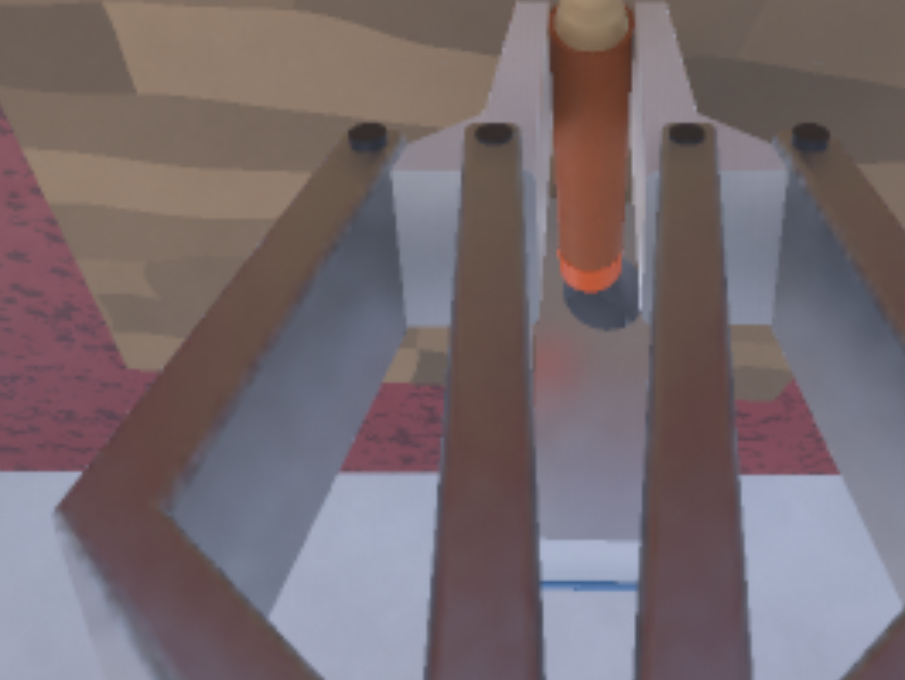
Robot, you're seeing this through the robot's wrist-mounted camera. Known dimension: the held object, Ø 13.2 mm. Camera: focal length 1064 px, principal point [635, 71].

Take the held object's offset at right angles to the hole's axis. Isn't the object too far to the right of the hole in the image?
No
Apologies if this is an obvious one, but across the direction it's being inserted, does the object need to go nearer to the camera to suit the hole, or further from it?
further
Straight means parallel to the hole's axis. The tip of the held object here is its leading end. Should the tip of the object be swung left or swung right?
It should be swung left.
